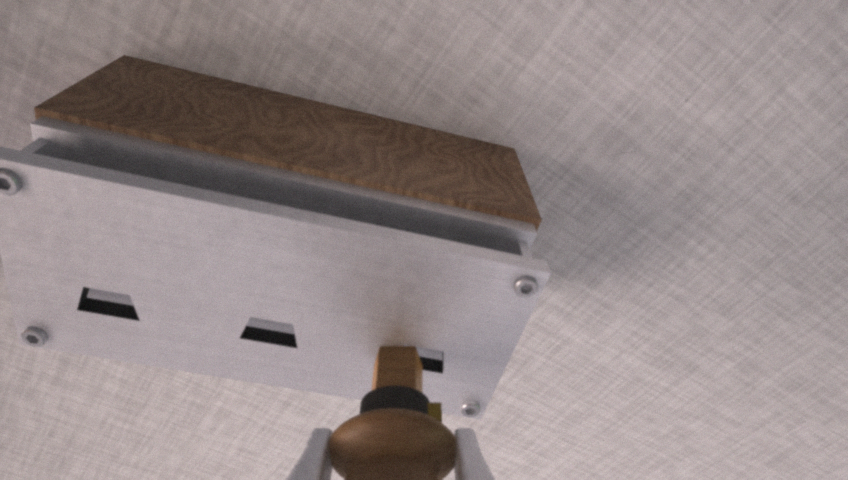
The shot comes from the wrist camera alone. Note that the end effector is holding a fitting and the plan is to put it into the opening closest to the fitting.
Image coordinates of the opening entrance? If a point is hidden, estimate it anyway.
(420, 358)

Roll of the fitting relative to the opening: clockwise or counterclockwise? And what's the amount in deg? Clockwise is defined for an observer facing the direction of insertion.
counterclockwise, 14°

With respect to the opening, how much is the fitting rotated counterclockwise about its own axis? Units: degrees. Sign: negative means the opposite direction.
14

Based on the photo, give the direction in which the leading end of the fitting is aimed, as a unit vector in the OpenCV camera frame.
[0.00, -0.50, 0.87]

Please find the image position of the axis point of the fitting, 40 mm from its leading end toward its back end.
(392, 466)

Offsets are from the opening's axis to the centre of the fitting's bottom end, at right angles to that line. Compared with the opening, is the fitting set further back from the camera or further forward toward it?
Further forward

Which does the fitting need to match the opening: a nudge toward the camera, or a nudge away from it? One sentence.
It needs a nudge away from the camera.

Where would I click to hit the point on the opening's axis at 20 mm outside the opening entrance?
(420, 410)

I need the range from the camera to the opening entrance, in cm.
17.2 cm

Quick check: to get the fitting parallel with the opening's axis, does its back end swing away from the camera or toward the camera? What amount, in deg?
away, 4°

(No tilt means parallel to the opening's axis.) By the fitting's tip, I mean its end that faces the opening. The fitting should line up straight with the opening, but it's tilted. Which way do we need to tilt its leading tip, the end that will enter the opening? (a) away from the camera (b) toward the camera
b

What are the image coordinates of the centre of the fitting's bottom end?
(398, 355)

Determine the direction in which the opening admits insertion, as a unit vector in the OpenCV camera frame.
[-0.01, -0.55, 0.83]

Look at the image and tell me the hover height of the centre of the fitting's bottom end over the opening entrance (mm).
0.4 mm

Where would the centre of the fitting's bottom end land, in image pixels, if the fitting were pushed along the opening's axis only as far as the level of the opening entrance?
(398, 354)
